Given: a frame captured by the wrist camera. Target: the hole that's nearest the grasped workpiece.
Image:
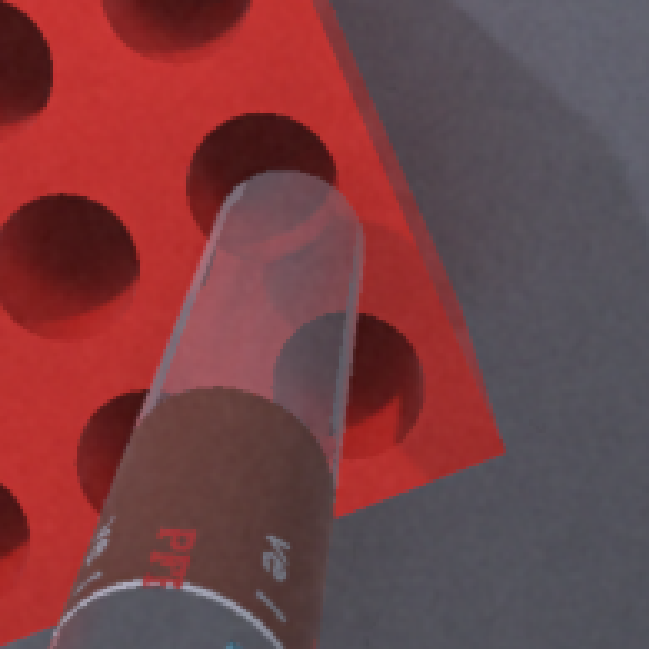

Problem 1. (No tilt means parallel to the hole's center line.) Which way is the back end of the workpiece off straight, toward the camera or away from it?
Away from the camera, by 6°.

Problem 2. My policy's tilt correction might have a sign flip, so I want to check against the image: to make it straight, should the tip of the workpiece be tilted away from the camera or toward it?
The tip should be tilted away from the camera.

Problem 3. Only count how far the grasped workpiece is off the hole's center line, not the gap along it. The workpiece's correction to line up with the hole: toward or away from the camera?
Toward

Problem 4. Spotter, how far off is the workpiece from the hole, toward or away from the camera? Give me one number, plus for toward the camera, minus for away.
-7 mm

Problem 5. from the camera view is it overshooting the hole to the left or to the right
to the right

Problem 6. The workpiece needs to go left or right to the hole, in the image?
Left

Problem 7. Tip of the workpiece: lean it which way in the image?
Left
